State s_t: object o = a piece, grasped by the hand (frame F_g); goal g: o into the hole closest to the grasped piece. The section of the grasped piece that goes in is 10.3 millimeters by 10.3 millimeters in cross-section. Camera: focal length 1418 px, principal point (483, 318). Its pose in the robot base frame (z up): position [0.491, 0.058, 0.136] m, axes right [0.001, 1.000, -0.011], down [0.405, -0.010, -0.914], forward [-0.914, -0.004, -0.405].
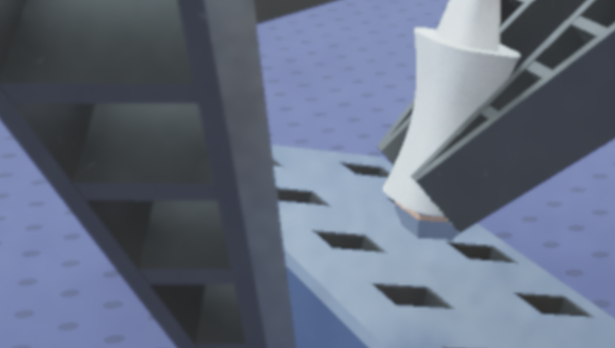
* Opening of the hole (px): (412, 295)
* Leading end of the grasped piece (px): (426, 233)
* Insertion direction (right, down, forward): [-0.22, 0.93, 0.29]
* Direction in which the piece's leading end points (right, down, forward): [-0.21, 0.93, 0.31]
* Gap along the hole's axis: 11.9 mm
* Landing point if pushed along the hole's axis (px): (414, 291)
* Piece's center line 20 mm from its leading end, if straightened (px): (448, 131)
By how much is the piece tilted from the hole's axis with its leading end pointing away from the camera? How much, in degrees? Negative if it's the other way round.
1.2
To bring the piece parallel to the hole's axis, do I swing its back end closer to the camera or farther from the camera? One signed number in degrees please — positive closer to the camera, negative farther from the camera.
-1.2
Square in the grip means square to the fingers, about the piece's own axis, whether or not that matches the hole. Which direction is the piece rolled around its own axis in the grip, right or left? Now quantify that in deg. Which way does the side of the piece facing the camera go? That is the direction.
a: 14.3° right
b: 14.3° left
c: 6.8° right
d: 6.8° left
c
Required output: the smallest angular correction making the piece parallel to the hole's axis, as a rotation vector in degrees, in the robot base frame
[0, -1, 0]
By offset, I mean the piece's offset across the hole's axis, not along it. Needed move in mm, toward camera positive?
3.3 mm
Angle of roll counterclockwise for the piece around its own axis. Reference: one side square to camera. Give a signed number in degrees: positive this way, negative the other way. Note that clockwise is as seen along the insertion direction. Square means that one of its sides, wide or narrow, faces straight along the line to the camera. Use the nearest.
29.5
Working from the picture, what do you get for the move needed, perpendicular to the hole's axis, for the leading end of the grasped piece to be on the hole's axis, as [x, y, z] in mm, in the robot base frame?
[3.3, -0.2, 0.4]
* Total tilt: 1.2°
